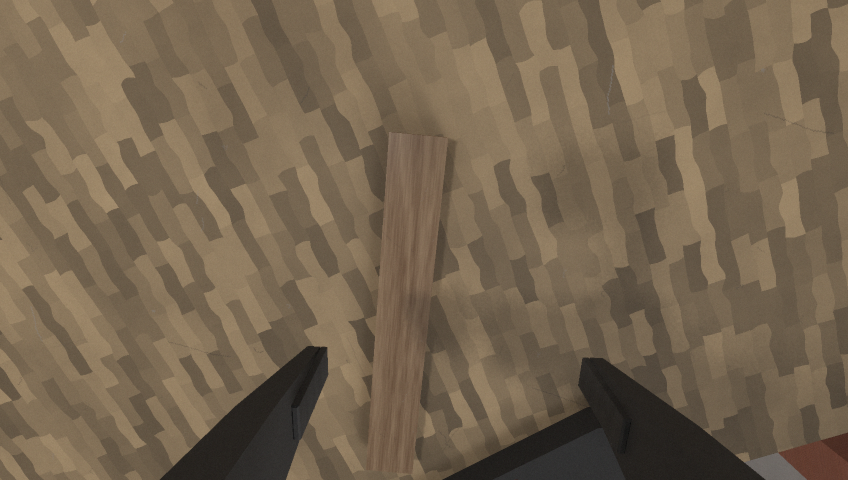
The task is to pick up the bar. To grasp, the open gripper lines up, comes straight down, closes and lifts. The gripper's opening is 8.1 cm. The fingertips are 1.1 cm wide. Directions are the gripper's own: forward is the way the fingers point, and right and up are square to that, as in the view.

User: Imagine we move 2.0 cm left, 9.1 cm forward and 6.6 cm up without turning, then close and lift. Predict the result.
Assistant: It's held firmly, and lifts cleanly.

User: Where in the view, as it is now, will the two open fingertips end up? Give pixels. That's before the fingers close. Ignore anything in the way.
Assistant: (330, 141) and (493, 147)
